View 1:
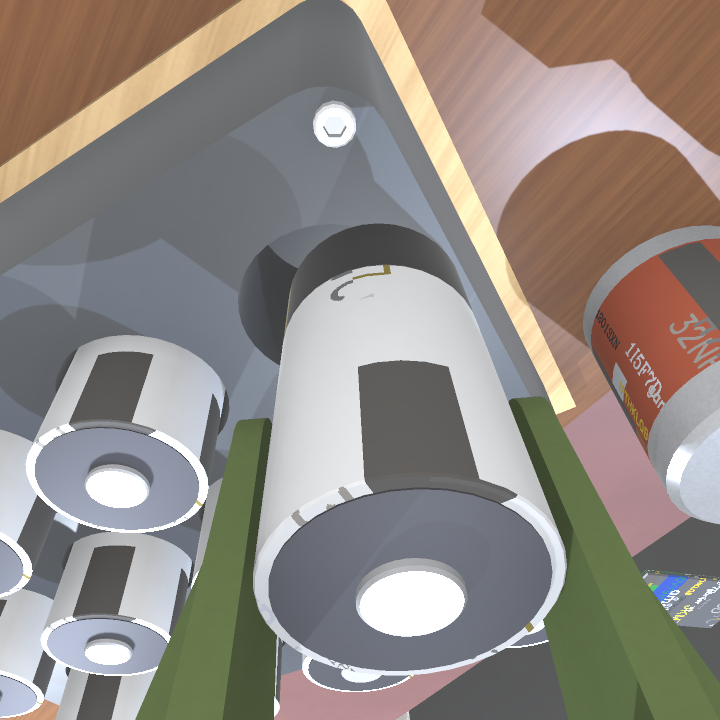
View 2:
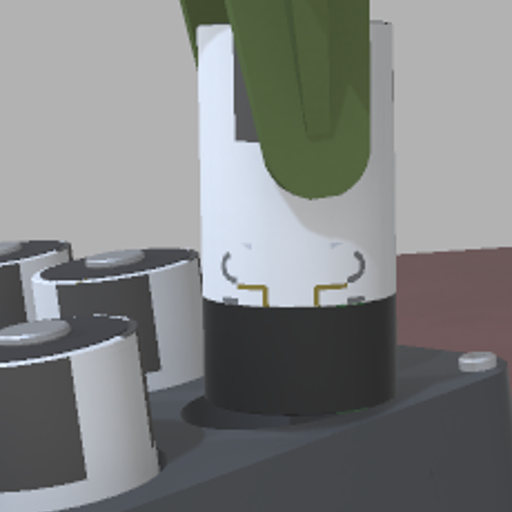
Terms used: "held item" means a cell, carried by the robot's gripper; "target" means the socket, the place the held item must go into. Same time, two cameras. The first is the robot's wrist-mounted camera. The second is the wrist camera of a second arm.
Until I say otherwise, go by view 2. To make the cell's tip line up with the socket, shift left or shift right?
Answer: Left
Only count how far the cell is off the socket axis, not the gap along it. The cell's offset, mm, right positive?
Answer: 3 mm
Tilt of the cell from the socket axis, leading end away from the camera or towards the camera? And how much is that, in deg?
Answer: 2° towards
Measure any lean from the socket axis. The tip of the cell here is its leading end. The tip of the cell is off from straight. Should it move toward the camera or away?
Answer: away
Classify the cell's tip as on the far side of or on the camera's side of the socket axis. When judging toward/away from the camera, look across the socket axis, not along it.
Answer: Camera's side
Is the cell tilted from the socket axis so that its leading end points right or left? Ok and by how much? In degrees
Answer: 6° left
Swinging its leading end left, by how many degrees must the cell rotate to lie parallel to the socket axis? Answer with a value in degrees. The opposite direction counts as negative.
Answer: -6
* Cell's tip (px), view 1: (375, 305)
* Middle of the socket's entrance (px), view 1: (332, 308)
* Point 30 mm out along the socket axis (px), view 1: (336, 456)
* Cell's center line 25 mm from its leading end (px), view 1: (388, 406)
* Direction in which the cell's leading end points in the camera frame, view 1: [-0.04, -0.55, 0.84]
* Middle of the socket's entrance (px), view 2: (282, 399)
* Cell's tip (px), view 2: (301, 395)
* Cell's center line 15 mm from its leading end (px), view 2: (299, 285)
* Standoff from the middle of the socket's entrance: 2 mm
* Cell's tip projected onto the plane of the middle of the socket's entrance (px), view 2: (302, 408)
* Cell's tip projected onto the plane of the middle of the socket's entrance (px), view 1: (375, 298)
